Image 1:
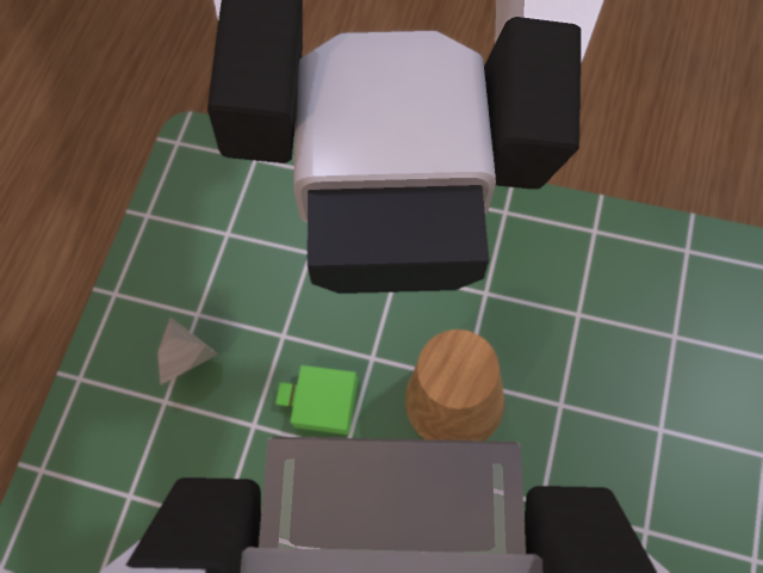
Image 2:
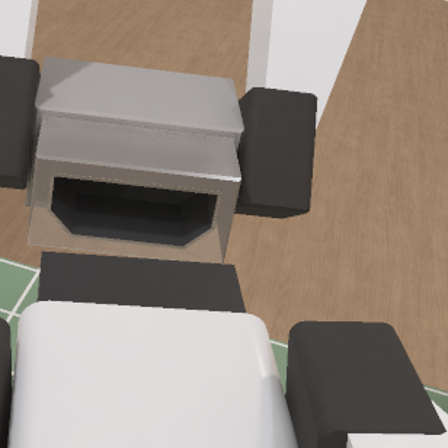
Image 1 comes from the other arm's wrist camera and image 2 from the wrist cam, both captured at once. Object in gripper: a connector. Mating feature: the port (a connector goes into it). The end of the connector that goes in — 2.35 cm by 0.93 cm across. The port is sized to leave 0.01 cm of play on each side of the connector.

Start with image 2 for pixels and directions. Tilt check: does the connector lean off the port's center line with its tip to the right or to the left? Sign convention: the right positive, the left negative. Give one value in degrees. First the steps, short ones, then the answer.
Tip at (134, 287)
20 mm back along its center line: (144, 407)
If it were straight, that would be at (134, 405)
The difference has a component of 10.3 px to the right
At about 9.63 px/mm, that's 10.3 / 9.63 = 1.1 mm
Its tail end leans asin(1.1 / 20) = 3° that way, so its tip points to the left
Answer: -3

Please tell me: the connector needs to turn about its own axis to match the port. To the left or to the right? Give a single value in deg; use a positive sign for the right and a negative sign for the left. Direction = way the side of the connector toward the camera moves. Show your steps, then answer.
Across its tip, its midline runs from (38, 281) to (227, 293)
Matched to the port, that would run from (38, 280) to (227, 294)
So it's rolled about 0°
Answer: 0

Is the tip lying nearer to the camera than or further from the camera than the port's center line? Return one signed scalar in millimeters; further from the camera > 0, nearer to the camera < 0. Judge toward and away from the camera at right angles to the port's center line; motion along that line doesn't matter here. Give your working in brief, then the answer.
Image 2: tip at (134, 287), port at (132, 213)
Image 1: tip at (397, 279), port at (393, 450)
Let g be the gap along the axis, d the offset away from image 2's camera, and s the offset to the right in image 2
s ≈ 0.3 mm
In image 2 it looks 9.1 mm out along the axis: 0.54 g + 0.84 d = 9.1
In image 1 it looks 22.5 mm out along the axis: 0.98 g - 0.19 d + 0.02 s = 22.5
Solving: g = 22.3 mm, d = -3.5 mm
Answer: -3.5

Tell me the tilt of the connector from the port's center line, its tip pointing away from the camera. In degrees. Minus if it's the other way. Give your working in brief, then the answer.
If it were straight, the connector would be seen about 37° from end-on
It's seen about 38° from end-on
Its tail end leans 38 - 37 = 1° further from the camera, so its tip points nearer to the camera
Answer: -1

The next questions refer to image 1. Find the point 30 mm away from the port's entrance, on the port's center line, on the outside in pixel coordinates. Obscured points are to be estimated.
(397, 238)

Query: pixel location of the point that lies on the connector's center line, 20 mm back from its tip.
(392, 152)

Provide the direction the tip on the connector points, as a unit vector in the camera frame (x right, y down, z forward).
[0.03, 0.92, -0.40]

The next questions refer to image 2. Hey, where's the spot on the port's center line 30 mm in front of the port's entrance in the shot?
(131, 352)

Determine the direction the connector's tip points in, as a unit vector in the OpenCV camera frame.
[-0.06, -0.44, 0.89]

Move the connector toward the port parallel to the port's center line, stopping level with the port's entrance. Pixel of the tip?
(134, 193)

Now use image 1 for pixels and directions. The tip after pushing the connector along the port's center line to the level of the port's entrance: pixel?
(394, 445)

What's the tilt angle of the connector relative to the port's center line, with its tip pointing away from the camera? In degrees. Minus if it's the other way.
0

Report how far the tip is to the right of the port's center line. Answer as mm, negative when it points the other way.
0.1

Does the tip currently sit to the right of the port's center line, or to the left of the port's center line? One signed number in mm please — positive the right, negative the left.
0.1
